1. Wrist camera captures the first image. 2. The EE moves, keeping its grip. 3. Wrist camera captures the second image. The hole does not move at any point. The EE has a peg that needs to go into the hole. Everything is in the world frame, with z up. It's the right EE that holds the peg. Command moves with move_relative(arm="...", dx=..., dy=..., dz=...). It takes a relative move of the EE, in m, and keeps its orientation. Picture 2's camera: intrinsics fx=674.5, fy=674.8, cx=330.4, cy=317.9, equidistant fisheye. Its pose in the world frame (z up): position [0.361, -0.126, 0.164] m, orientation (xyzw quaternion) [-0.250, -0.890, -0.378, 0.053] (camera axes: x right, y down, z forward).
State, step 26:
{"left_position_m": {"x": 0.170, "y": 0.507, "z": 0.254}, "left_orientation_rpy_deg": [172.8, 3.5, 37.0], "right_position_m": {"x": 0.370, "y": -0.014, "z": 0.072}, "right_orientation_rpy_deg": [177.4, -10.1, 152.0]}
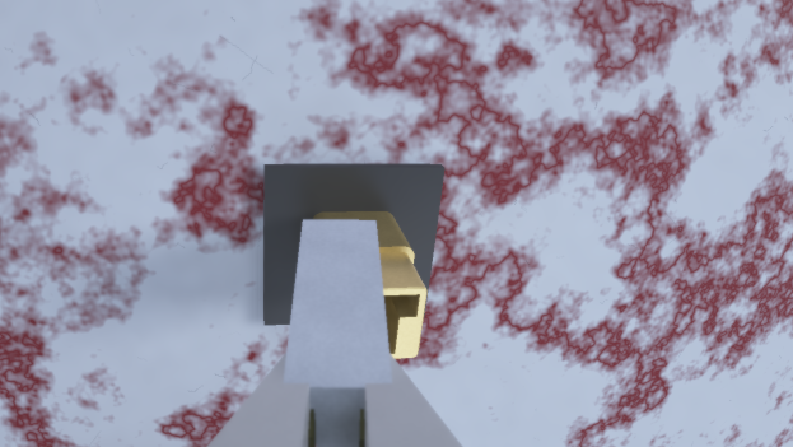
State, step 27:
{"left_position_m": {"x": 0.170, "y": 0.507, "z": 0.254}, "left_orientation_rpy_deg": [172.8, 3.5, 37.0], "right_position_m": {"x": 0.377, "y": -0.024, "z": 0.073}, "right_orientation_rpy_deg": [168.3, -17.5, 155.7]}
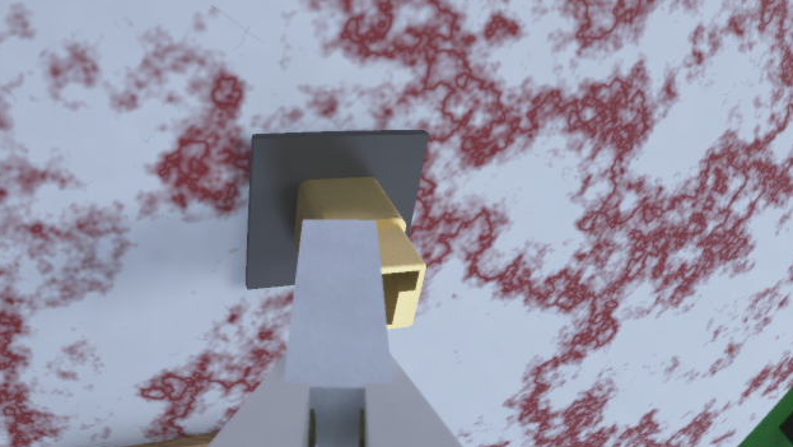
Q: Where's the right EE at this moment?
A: {"x": 0.377, "y": -0.024, "z": 0.073}
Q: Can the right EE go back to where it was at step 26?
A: move_relative(arm="right", dx=-0.007, dy=0.010, dz=-0.001)
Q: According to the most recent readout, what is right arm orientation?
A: [168.3, -17.5, 155.7]
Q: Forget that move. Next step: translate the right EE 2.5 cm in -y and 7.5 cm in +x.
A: move_relative(arm="right", dx=0.075, dy=-0.025, dz=0.000)
